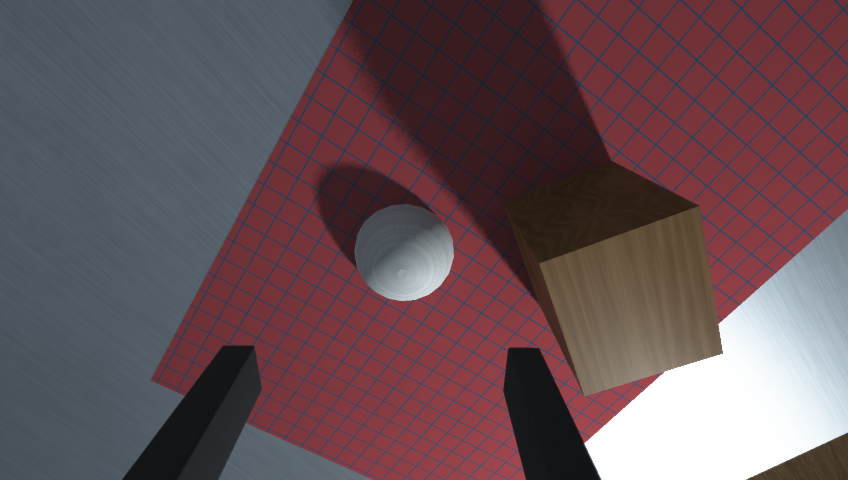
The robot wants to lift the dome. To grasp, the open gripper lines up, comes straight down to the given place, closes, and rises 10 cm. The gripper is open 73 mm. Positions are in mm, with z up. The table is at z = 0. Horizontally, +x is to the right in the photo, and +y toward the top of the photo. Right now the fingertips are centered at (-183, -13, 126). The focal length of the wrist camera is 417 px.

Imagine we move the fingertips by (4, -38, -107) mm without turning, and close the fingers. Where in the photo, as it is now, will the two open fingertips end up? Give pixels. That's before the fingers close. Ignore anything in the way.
(343, 295) and (471, 296)

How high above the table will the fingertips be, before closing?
19 mm

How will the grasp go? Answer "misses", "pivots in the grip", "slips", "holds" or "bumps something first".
slips
